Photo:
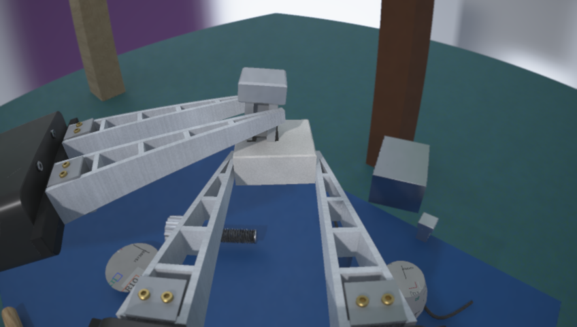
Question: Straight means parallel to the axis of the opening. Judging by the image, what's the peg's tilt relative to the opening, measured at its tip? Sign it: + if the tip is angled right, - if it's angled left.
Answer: -5.3°
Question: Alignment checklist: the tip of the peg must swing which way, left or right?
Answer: right
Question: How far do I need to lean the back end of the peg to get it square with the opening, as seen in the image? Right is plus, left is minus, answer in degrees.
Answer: -5.3°
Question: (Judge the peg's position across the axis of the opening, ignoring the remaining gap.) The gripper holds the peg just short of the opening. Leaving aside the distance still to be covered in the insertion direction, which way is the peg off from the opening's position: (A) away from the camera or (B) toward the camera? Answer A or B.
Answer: B
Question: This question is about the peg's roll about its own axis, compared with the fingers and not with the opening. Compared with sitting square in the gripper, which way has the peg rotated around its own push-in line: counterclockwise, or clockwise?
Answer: It has rotated clockwise, by 21.9 degrees.
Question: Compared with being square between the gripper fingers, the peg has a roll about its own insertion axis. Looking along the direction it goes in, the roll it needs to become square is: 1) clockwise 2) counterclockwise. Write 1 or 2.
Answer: 2
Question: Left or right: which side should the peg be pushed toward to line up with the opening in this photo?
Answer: right
